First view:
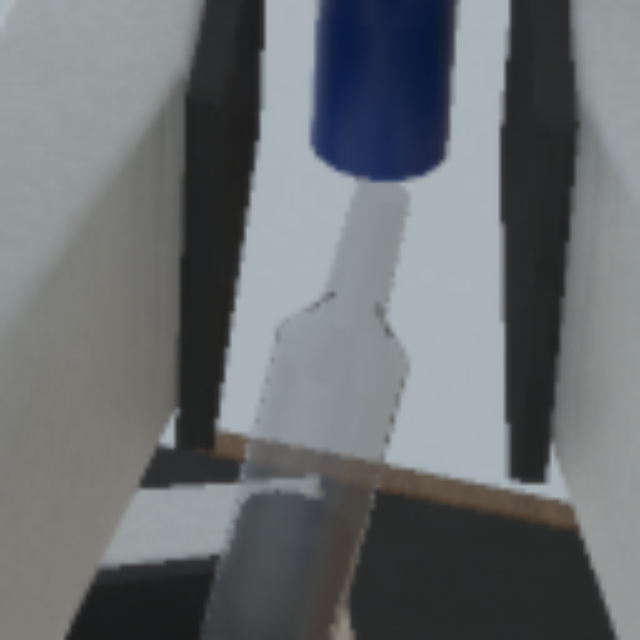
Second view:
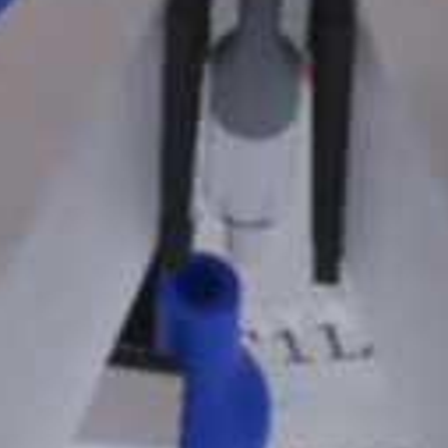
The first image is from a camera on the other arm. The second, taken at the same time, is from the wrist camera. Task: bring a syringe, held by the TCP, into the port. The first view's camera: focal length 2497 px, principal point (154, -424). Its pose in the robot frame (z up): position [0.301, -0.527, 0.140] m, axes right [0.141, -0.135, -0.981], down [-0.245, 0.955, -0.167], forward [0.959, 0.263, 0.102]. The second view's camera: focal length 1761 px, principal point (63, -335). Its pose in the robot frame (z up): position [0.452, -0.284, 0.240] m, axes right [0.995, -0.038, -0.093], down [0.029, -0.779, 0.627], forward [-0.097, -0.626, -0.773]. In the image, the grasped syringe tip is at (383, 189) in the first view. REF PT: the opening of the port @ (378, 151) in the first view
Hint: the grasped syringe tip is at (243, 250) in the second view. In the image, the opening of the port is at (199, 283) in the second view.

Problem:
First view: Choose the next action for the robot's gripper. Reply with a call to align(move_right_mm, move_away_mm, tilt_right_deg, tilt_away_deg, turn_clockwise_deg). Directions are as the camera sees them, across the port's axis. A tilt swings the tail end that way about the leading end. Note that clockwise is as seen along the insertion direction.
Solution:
align(-0.5, -4.5, 10, -1, 0)
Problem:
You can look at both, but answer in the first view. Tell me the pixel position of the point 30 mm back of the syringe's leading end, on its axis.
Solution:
(287, 562)
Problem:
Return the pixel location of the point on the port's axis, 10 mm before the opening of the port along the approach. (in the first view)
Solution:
(370, 289)
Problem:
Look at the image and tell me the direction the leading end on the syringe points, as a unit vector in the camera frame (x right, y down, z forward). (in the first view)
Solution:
[0.20, -0.94, -0.28]
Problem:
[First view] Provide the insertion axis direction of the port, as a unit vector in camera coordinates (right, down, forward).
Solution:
[0.03, -0.97, -0.25]
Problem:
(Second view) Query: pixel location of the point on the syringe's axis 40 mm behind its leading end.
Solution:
(258, 18)
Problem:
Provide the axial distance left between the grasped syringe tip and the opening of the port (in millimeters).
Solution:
5.1 mm
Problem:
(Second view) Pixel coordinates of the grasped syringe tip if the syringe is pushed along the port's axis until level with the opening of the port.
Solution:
(242, 283)
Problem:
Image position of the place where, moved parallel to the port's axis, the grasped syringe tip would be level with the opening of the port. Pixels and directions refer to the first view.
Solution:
(388, 119)
